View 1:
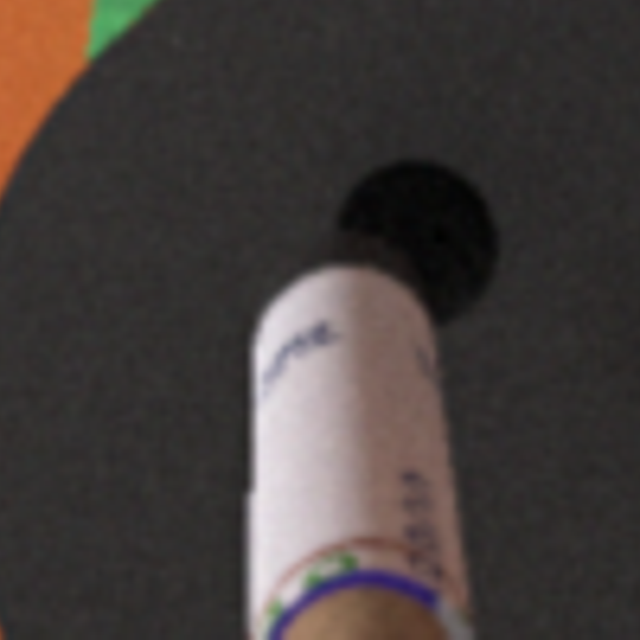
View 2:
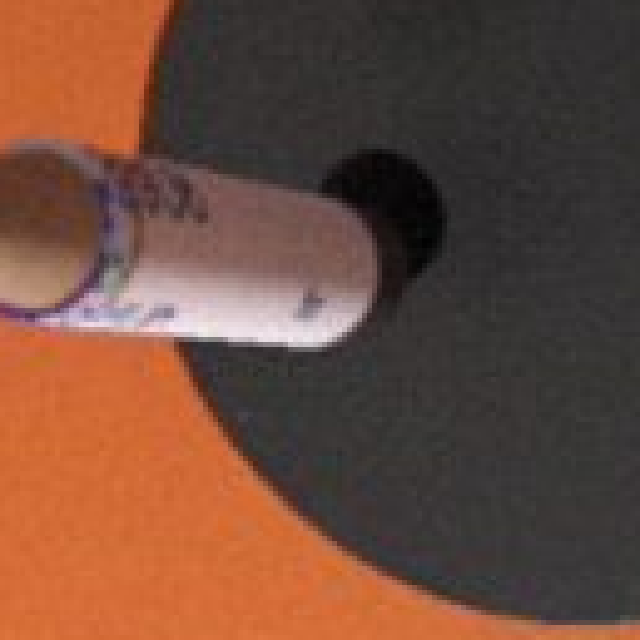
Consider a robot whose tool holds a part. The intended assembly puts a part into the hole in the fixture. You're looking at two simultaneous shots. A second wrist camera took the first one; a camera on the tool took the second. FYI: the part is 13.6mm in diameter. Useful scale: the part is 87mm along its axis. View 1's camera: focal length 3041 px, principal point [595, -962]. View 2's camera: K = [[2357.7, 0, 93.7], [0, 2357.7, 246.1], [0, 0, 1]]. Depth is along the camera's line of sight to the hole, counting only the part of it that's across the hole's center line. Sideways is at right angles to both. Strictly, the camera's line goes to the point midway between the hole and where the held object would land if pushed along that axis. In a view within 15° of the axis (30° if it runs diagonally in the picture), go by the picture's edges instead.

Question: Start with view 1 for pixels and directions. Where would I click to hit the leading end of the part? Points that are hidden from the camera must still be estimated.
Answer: [342, 315]
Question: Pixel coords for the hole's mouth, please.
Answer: [416, 243]
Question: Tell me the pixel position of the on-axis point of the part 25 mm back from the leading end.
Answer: [350, 448]
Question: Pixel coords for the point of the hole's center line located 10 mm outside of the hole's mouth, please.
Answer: [392, 286]
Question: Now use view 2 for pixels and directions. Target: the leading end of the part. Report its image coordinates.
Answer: [343, 276]
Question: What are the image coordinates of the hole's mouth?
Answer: [379, 218]
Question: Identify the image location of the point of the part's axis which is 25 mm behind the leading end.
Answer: [230, 258]
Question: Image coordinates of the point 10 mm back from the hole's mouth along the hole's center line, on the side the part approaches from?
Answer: [338, 234]
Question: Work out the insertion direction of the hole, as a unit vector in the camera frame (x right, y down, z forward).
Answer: [0.49, -0.16, 0.86]
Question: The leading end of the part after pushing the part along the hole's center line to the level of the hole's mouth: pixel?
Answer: [394, 253]
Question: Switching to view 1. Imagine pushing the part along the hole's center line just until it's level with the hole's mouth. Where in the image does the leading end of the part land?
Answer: [374, 259]
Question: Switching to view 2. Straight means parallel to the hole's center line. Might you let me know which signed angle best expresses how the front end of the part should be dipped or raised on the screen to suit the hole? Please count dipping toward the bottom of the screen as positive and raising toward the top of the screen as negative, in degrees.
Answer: -12°
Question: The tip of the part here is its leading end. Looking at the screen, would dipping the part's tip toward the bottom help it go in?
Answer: No
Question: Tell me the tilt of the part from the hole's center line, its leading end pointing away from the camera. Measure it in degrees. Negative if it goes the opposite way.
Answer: 6
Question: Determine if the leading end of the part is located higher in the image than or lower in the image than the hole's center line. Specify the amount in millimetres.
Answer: 4 mm lower
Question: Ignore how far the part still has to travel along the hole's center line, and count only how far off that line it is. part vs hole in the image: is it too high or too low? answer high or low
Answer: low
